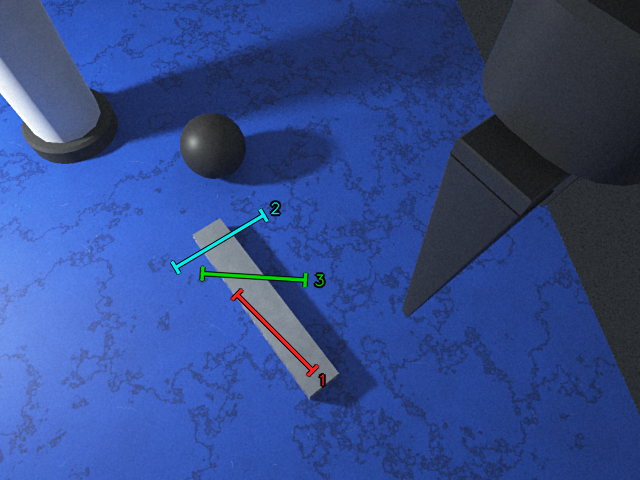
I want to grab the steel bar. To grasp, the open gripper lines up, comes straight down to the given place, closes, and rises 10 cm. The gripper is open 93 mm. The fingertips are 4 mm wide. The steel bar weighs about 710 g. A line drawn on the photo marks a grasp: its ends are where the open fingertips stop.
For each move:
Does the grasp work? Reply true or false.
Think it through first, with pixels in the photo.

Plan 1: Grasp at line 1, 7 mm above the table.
Open fingertips: (237, 294) and (312, 370)
Way in: a finger hits the steel bar at (236, 288).
Answer: false
